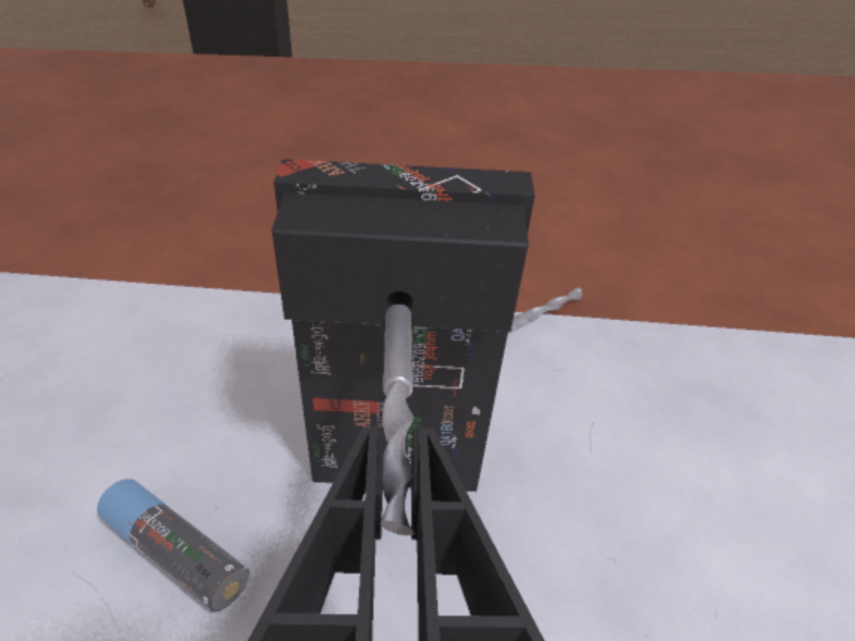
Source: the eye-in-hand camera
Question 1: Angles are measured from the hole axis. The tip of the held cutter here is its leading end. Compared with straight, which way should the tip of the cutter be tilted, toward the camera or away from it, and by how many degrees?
Toward the camera, 7°
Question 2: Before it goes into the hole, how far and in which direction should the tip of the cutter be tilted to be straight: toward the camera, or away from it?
7° toward the camera
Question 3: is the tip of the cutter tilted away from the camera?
yes
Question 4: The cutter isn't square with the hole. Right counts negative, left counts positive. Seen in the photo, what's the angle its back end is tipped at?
-3°
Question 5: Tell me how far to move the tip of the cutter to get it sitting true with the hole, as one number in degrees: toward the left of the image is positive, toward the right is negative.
-3°
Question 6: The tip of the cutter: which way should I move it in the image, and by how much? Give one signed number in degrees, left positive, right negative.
-3°
